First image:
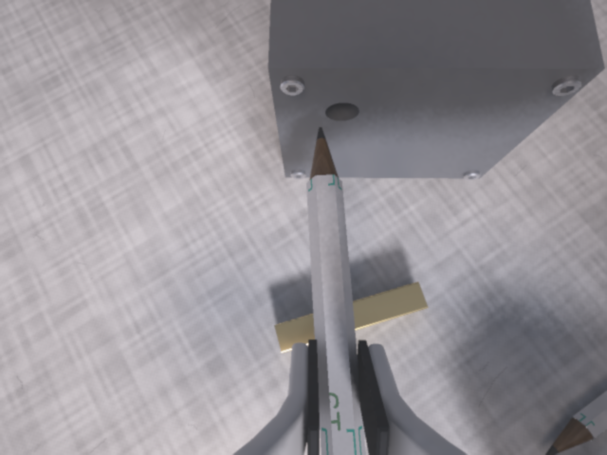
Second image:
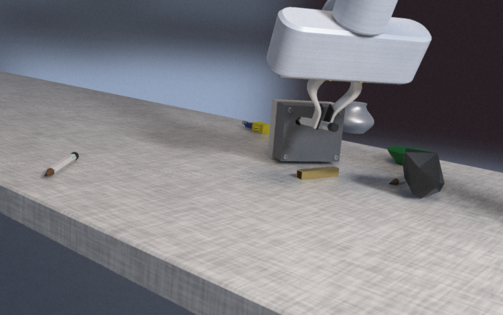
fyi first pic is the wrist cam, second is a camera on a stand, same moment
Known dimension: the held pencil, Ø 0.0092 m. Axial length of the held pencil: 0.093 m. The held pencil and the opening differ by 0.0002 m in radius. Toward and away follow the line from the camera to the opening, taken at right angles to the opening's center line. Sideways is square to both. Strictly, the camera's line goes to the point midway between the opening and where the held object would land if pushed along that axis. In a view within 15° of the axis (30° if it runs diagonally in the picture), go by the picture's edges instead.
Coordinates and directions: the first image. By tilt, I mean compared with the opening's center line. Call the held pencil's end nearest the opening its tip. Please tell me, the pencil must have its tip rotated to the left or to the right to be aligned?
To the right.
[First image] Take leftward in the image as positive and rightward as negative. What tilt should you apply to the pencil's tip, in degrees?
-3.7°
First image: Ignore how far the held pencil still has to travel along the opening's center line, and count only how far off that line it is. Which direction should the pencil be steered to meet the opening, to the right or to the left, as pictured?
It should be steered to the right.
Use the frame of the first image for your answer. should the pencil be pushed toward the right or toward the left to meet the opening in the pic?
toward the right
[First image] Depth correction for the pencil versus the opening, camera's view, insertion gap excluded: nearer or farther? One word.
farther
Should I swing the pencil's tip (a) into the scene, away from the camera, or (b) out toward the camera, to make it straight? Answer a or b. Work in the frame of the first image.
b
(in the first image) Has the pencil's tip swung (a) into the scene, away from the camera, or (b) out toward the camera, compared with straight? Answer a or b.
a
